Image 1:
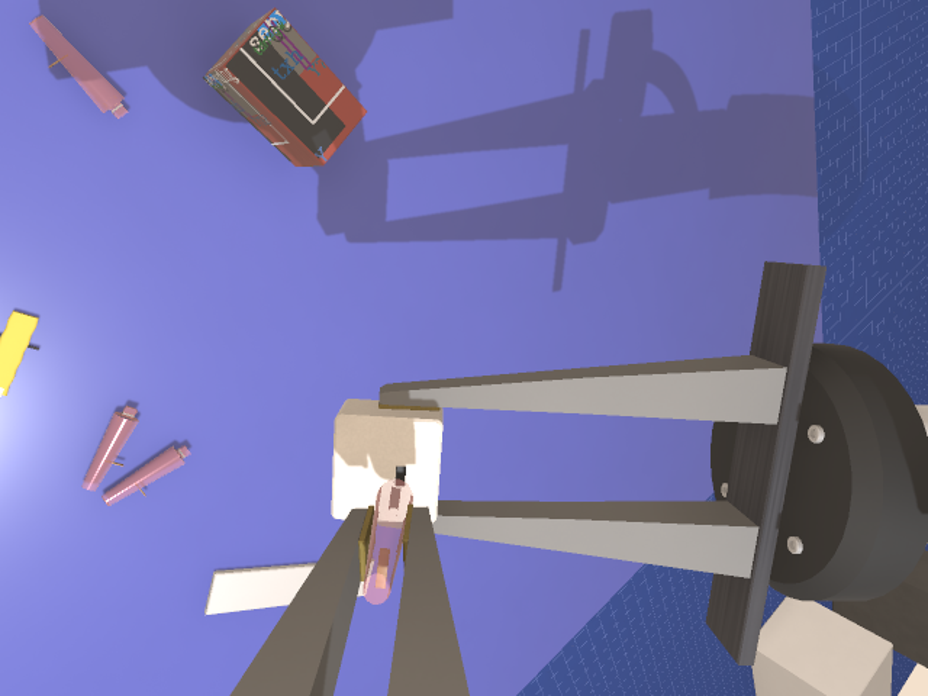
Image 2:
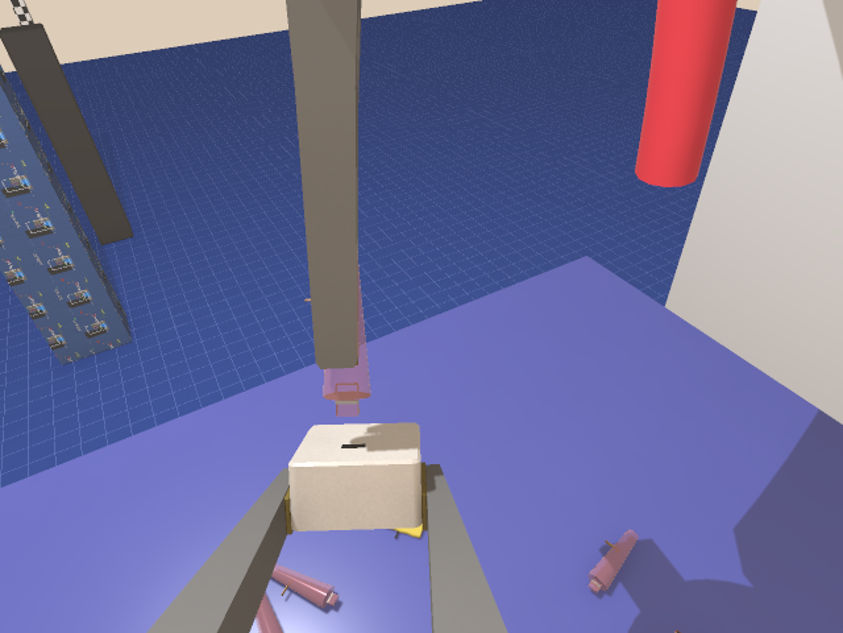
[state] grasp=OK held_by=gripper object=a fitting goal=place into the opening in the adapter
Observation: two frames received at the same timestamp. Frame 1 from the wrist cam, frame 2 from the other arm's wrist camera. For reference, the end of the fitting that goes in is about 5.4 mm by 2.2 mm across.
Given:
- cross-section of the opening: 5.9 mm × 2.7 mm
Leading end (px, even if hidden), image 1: (396, 492)
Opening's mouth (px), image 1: (400, 476)
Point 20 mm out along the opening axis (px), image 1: (394, 509)
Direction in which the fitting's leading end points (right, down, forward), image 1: [-0.04, -0.19, 0.98]
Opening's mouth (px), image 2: (353, 446)
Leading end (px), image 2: (347, 415)
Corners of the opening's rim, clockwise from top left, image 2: (342, 444), (365, 443), (364, 447), (340, 448)
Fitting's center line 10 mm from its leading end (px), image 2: (346, 375)
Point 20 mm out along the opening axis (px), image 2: (350, 366)
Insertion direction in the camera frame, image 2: [0.02, 0.99, 0.11]
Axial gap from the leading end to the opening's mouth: 7.6 mm
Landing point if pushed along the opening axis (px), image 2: (348, 445)
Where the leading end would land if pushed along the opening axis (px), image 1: (398, 480)
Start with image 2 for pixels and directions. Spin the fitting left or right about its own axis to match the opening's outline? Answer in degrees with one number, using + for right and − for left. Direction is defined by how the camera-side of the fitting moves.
4
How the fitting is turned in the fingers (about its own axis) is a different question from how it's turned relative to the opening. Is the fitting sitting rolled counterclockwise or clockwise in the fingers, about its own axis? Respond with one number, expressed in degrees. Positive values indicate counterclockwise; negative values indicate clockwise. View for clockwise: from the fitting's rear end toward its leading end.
-9
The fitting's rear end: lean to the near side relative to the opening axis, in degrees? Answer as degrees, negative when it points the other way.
0
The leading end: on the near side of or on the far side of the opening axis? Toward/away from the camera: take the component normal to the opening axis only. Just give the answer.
Far side
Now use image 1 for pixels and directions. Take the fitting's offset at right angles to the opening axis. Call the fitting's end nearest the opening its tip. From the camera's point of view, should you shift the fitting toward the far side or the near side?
The near side
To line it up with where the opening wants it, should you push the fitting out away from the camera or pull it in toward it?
Pull in
